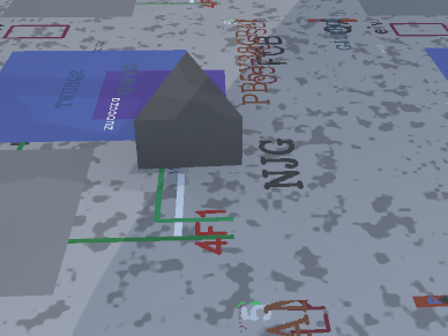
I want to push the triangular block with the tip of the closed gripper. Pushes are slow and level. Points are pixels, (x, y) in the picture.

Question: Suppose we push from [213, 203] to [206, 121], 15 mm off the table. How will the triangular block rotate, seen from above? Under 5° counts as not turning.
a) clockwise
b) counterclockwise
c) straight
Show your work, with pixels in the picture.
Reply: In the picture, it goes mostly up.
The center of mass is at [188, 116]. Projected to the push's height, it's at [188, 109].
The push's line passes right of the center of mass.
Pushing up, right of the center of mass, turns it counterclockwise.
Answer: b
